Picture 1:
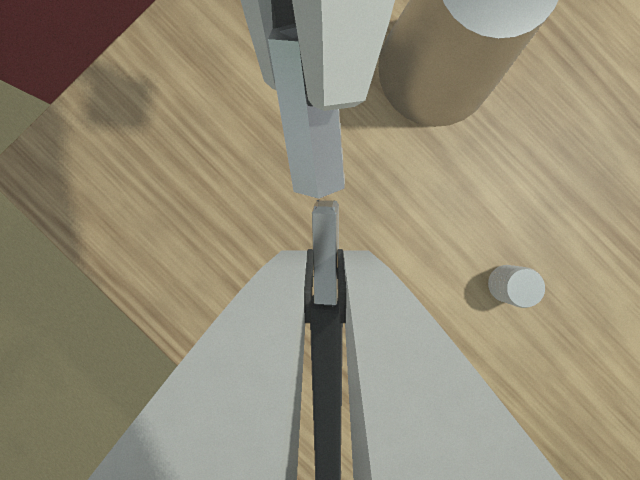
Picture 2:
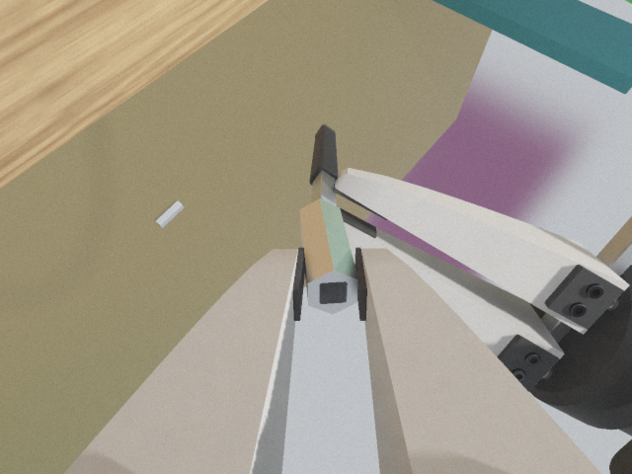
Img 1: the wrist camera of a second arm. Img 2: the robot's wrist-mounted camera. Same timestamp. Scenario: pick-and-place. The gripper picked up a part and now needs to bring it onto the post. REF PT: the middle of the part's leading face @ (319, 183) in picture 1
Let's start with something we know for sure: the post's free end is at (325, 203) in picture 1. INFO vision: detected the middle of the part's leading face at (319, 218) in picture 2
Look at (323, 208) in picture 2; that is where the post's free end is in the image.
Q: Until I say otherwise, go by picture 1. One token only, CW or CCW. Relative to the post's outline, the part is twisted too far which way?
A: CCW

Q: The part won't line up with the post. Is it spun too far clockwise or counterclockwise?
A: It's spun 35° too far counterclockwise.

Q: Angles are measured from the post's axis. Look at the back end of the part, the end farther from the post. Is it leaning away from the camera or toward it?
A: Toward it

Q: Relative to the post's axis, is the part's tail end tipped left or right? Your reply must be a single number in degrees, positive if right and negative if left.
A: -5
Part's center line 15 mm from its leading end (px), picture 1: (312, 126)
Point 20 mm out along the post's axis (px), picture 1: (324, 124)
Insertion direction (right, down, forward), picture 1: [0.01, 0.87, 0.49]
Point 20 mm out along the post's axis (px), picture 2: (322, 234)
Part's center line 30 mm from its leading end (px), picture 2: (330, 279)
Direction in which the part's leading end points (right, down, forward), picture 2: [-0.10, -0.55, 0.83]
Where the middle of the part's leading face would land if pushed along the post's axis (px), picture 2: (319, 211)
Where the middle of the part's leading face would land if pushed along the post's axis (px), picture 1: (319, 202)
